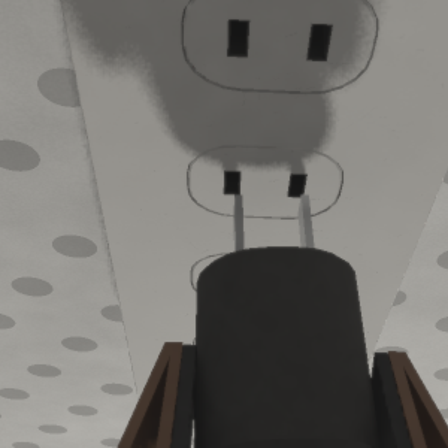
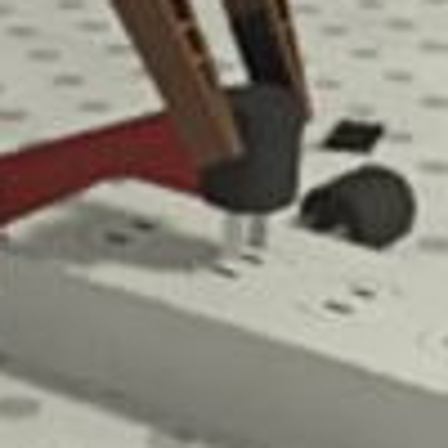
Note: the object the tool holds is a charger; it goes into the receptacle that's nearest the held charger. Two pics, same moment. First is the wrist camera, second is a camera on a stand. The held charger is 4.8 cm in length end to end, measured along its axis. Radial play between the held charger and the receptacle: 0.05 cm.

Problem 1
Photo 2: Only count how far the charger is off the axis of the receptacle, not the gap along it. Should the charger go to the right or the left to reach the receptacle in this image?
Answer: The left

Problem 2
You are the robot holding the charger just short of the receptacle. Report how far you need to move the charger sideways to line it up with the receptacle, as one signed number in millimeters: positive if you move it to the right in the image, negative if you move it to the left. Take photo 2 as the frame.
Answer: -1.8 mm

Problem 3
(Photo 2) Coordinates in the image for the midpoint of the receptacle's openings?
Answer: (237, 265)

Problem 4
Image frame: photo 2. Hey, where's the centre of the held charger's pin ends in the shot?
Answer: (244, 254)

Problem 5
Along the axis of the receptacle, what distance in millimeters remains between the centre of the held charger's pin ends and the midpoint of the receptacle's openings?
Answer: 3.3 mm

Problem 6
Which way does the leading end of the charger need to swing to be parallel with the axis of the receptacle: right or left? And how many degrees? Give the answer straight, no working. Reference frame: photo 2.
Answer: Right, 2 degrees

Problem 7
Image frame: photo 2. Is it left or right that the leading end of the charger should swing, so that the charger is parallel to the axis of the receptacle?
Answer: Right

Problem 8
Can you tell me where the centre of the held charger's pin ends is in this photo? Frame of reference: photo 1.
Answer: (270, 202)

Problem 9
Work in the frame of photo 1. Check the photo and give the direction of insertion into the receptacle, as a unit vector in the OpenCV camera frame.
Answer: [0.01, -0.74, 0.68]

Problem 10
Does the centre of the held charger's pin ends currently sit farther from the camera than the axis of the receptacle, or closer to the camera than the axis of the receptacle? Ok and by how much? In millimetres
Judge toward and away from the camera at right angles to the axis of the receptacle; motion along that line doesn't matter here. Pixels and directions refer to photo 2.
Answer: Farther, 0.3 mm

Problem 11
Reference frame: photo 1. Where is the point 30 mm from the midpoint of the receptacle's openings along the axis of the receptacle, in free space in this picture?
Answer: (262, 332)

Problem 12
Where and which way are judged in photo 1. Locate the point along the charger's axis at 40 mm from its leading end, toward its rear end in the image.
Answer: (283, 418)

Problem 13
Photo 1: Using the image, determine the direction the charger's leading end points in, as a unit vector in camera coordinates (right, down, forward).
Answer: [-0.05, -0.74, 0.68]

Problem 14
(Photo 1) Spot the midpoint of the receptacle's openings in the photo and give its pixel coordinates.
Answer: (264, 184)

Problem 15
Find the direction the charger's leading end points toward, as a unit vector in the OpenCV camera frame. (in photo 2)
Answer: [-0.10, 0.97, 0.24]

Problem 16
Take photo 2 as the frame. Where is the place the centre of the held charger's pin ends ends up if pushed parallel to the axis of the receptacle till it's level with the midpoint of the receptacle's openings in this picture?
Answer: (243, 265)

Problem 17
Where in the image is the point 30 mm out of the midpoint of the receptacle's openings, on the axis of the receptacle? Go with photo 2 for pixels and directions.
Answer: (241, 168)

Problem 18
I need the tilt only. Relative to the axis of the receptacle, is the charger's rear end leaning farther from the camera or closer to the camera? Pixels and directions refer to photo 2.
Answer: Farther

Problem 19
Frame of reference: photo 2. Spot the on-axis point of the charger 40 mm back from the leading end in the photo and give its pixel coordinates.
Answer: (254, 123)

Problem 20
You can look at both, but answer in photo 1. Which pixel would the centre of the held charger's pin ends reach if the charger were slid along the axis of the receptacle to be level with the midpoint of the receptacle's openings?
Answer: (270, 188)
